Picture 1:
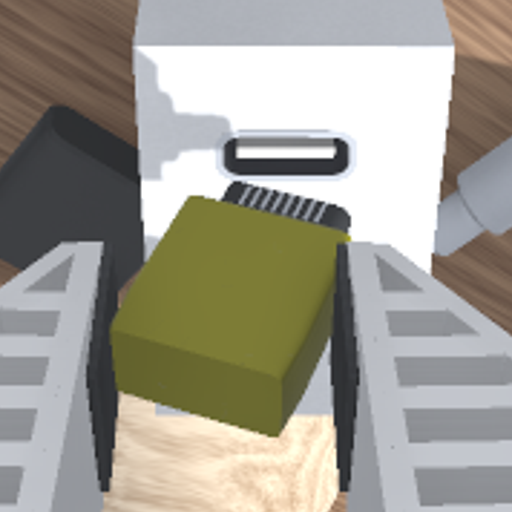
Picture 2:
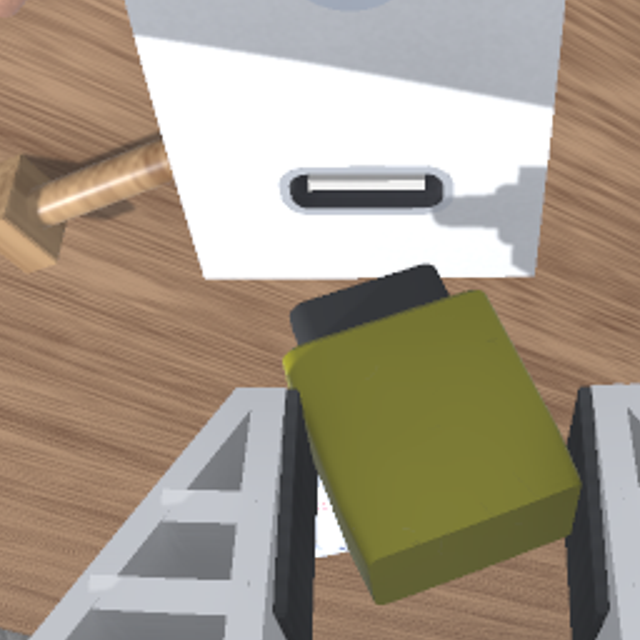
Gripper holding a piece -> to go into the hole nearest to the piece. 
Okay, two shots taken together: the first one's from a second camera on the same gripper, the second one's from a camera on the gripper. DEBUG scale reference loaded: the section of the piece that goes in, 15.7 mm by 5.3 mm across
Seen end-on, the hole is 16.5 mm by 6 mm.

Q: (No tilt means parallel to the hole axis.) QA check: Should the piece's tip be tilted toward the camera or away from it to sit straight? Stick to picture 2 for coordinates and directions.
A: The tip should be tilted 6° toward the camera.

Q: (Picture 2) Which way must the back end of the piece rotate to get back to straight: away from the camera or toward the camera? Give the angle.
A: Away from the camera, 6°

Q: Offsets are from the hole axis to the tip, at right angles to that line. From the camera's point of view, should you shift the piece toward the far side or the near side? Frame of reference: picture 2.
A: The near side

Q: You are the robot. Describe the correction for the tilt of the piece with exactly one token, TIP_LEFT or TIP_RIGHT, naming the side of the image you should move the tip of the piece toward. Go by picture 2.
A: TIP_RIGHT
